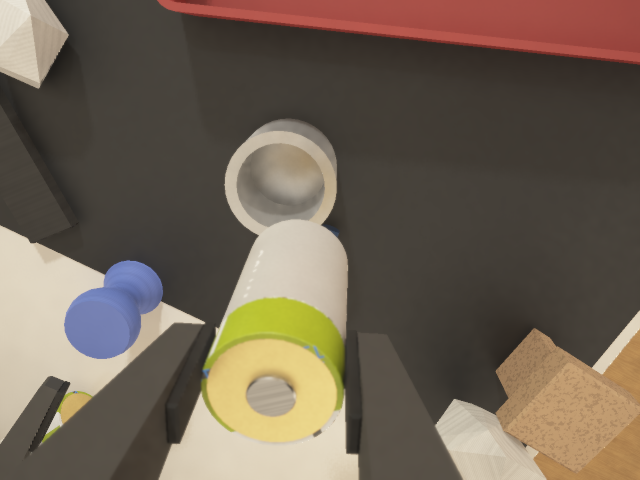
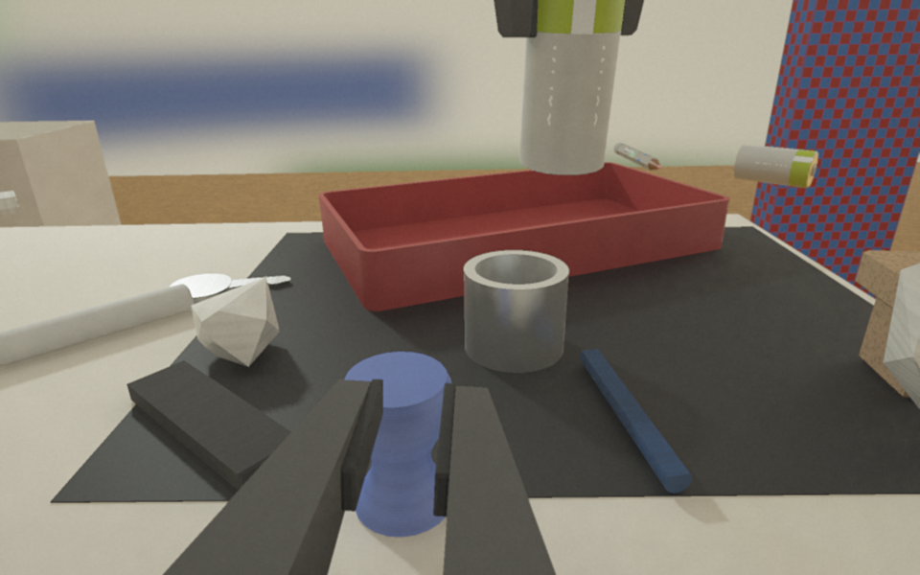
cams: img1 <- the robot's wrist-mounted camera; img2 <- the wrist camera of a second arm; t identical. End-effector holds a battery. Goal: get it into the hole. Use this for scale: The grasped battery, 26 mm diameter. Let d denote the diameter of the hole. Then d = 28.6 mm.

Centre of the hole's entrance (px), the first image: (280, 187)
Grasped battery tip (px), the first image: (298, 264)
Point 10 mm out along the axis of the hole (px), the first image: (277, 195)
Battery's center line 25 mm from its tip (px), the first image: (287, 316)
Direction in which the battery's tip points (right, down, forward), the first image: [0.05, -0.42, 0.91]
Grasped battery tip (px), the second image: (561, 162)
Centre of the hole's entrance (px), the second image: (515, 268)
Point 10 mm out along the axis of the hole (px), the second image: (516, 241)
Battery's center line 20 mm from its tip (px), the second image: (567, 96)
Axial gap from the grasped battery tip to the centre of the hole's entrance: 38 mm
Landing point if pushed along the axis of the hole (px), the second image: (554, 274)
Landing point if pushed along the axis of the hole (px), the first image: (306, 220)

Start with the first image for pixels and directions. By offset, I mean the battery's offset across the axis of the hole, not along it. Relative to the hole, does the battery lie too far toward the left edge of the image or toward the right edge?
It lies too far toward the right edge.

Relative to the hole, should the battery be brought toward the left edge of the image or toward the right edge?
It should be brought toward the left edge.

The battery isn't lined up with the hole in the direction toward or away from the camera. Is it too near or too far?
Too far

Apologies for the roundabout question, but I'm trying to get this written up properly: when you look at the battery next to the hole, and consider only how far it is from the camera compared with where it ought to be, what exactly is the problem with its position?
It's too far from the camera

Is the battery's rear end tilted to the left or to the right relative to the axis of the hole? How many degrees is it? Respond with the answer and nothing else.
0°

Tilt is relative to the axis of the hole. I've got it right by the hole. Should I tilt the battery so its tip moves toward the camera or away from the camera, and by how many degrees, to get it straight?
Tip away from the camera, 6°

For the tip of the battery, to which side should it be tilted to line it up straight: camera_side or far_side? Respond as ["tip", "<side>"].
["tip", "far_side"]

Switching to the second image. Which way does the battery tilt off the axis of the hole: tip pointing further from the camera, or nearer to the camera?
Further

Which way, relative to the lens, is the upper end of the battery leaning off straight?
Toward the lens
